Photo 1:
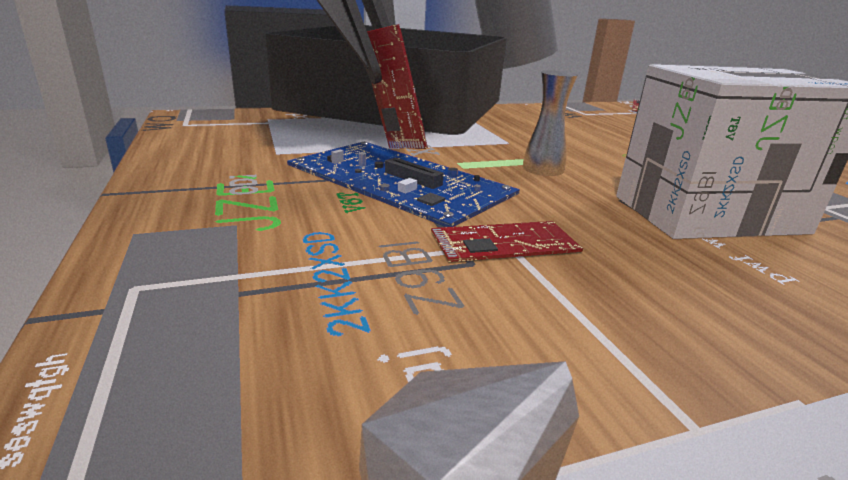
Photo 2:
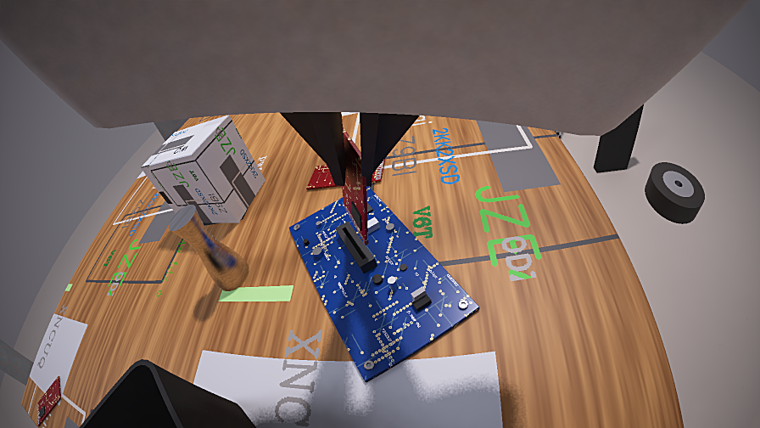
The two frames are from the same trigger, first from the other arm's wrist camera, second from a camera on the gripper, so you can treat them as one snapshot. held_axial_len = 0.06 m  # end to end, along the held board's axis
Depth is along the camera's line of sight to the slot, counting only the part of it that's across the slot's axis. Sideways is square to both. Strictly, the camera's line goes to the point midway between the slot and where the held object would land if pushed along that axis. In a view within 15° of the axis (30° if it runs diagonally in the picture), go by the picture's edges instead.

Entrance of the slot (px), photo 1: (413, 166)
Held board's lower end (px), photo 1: (407, 148)
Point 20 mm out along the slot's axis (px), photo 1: (415, 130)
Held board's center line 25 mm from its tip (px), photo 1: (396, 100)
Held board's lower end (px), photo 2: (355, 225)
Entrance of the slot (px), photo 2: (353, 242)
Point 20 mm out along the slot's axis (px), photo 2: (342, 218)
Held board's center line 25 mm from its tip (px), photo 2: (353, 194)
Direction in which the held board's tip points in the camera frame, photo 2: [-0.01, 0.60, 0.80]
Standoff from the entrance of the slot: 11.1 mm
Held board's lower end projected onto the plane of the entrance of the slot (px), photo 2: (361, 238)
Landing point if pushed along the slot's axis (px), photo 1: (407, 168)
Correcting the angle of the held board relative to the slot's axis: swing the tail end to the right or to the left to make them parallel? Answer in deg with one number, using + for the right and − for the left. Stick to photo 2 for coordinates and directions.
-10
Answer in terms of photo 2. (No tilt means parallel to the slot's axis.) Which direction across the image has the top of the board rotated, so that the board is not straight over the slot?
Right
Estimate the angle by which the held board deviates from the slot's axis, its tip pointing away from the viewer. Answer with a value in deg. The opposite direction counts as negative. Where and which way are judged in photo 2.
+13
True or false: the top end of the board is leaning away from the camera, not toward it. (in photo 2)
False
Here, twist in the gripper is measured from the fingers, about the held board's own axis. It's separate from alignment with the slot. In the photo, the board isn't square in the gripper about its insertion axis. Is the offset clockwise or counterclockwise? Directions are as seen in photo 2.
Counterclockwise
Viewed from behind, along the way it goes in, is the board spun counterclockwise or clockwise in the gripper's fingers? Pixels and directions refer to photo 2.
counterclockwise
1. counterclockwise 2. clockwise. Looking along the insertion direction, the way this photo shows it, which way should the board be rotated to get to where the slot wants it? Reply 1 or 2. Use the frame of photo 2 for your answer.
1
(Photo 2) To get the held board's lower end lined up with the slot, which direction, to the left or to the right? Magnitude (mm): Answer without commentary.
5.1 mm left
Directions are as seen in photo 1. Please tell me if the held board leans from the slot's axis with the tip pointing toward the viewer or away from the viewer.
Toward
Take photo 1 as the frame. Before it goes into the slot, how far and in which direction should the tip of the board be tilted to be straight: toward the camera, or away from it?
2° away from the camera
